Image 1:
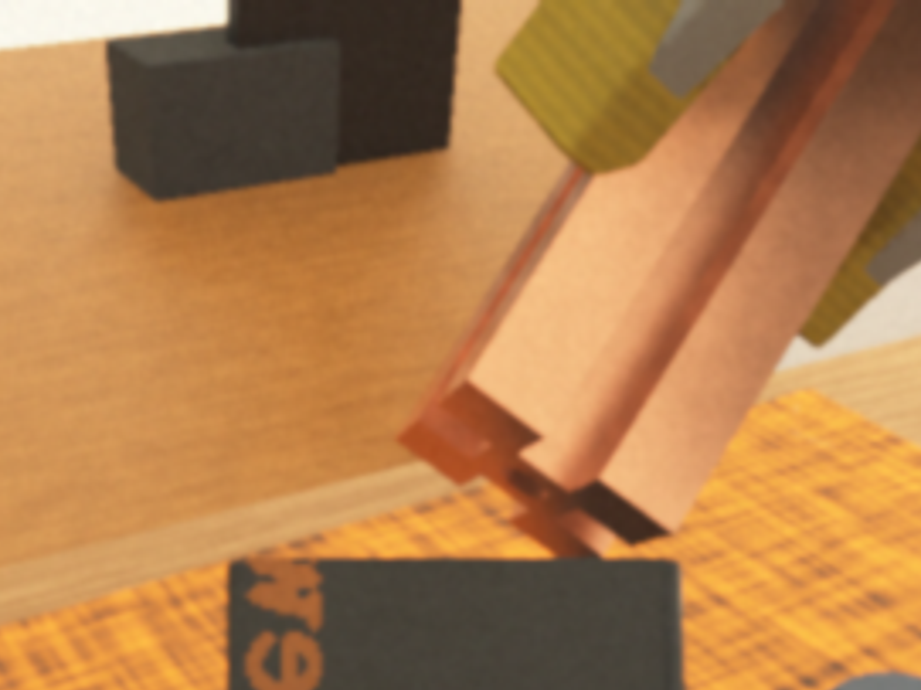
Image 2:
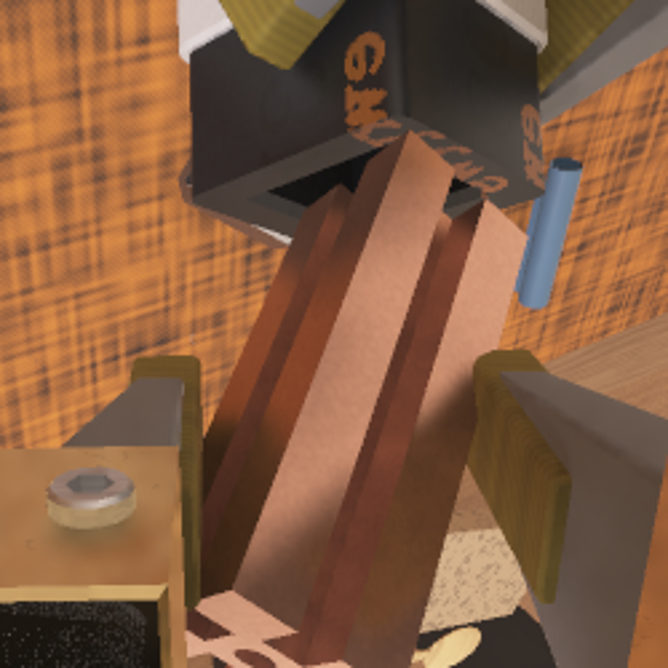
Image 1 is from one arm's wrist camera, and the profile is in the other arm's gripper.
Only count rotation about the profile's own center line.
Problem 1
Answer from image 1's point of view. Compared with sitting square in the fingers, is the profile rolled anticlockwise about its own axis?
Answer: yes

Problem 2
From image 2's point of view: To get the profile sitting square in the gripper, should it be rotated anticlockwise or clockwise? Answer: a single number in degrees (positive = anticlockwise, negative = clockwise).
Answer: 35

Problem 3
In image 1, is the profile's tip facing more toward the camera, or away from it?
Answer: toward
